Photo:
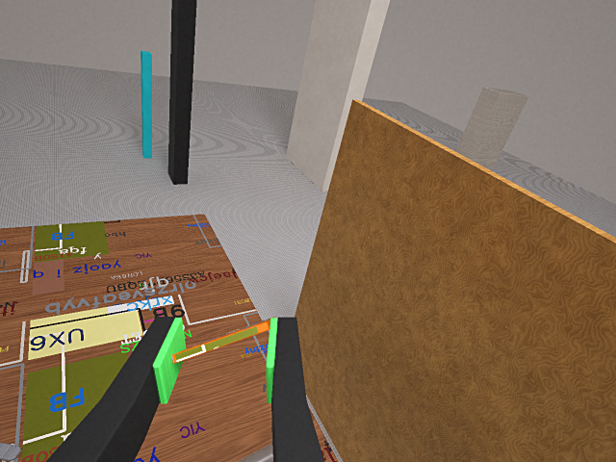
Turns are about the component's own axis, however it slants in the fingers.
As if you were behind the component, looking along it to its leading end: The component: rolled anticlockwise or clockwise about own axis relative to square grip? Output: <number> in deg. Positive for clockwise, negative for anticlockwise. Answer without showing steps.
-19.3
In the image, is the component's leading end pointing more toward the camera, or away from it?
Away
